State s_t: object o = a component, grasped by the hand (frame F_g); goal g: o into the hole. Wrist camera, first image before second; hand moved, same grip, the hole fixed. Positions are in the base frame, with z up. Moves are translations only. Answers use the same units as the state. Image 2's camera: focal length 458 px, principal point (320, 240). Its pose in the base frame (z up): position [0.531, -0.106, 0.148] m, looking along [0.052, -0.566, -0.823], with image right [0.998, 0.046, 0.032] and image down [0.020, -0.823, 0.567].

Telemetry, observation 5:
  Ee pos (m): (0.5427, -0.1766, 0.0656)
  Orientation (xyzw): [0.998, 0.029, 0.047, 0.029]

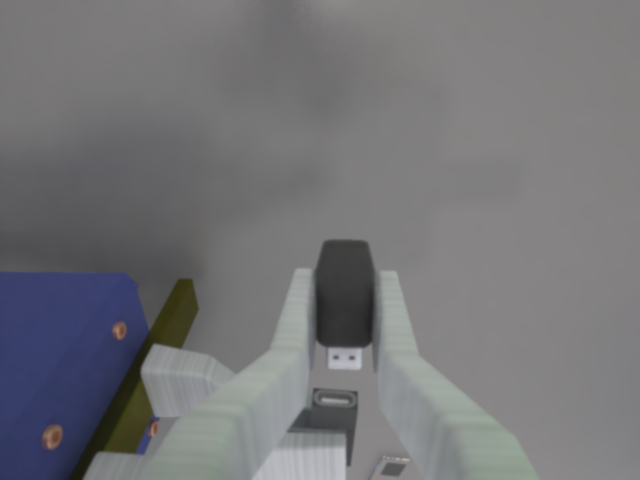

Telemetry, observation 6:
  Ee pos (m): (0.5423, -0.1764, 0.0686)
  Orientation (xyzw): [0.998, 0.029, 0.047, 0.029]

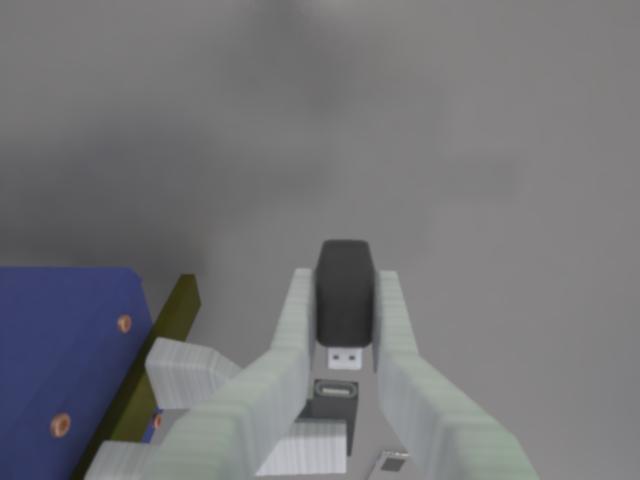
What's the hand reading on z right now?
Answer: 0.0686 m
